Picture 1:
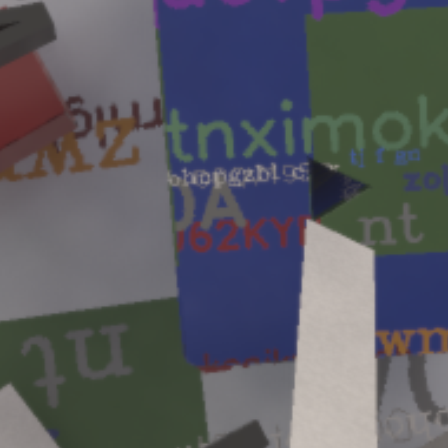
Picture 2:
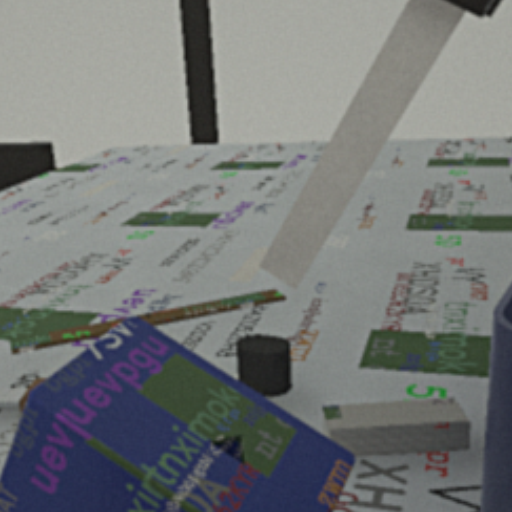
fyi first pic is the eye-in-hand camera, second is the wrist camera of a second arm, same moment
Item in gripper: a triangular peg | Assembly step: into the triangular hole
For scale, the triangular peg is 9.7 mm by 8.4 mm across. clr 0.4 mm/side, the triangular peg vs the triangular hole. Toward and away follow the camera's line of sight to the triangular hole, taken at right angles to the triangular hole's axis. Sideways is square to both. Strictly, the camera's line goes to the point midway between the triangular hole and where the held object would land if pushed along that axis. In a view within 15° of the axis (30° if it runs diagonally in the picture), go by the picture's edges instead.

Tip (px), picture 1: [330, 252]
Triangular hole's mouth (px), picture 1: [330, 189]
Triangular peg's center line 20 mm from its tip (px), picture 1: [327, 324]
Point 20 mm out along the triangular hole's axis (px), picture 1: [331, 238]
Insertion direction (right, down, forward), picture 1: [-0.01, -0.25, 0.97]
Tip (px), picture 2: [281, 273]
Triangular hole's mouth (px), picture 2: [232, 447]
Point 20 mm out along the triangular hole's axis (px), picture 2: [265, 391]
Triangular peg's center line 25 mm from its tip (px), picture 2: [336, 180]
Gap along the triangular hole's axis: 48.9 mm
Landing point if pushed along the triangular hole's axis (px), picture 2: [199, 425]
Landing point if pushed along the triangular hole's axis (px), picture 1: [327, 129]
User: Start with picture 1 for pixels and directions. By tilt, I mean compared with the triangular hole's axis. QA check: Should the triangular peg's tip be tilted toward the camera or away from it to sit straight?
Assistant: The tip should be tilted 2.2° away from the camera.
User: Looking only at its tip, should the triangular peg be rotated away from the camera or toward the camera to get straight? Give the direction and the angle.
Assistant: Away from the camera, 2.2°
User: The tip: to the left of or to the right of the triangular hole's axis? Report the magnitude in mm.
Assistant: 0.3 mm left
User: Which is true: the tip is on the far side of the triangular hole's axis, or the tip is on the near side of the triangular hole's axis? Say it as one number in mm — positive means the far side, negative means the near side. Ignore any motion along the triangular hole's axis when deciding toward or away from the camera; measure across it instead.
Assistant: -10.0
